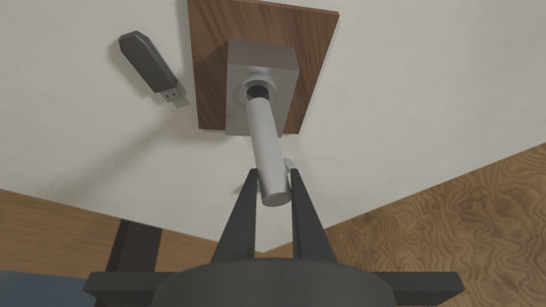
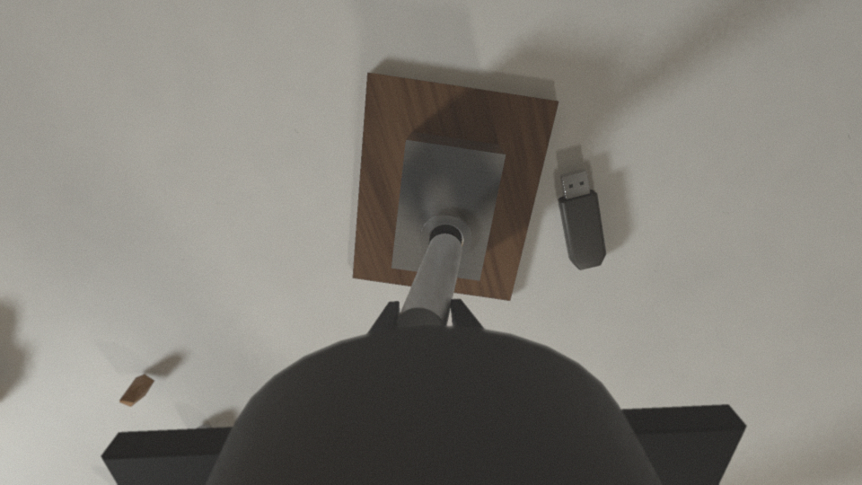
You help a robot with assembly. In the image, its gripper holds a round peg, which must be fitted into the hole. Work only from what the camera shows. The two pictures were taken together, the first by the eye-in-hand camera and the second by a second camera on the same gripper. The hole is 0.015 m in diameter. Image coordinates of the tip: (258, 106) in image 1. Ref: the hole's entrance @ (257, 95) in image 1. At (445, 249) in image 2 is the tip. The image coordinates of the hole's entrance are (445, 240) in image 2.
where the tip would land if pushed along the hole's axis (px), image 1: (257, 95)
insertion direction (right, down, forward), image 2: [0.04, -0.37, 0.93]
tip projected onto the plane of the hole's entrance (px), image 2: (445, 240)
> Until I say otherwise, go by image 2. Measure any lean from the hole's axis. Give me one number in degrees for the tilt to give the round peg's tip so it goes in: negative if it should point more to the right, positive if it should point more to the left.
+6°
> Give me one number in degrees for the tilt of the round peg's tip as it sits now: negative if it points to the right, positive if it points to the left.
-6°
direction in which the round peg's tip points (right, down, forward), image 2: [0.14, -0.34, 0.93]
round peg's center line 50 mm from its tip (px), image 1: (272, 176)
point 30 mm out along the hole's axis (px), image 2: (444, 269)
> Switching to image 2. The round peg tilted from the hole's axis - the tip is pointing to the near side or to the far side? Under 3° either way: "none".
none
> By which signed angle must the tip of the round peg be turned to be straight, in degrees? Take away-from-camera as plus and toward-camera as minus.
-2°
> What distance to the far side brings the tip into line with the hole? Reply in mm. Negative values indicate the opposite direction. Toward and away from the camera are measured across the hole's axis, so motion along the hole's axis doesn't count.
0
